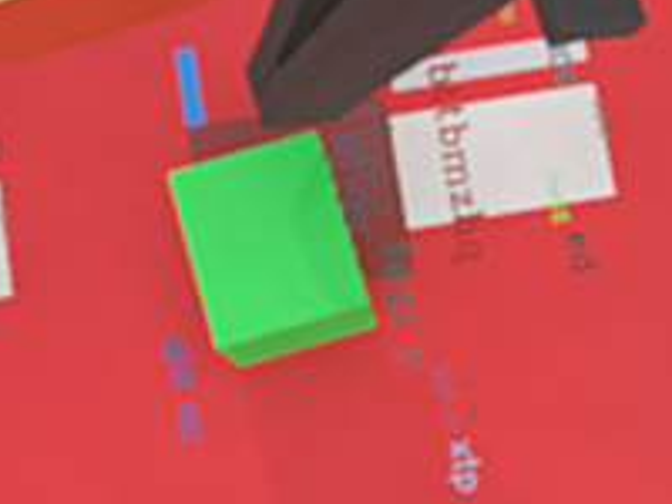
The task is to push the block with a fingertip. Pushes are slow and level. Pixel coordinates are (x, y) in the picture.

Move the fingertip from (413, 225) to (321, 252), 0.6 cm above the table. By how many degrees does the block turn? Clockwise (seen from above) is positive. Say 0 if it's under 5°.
0
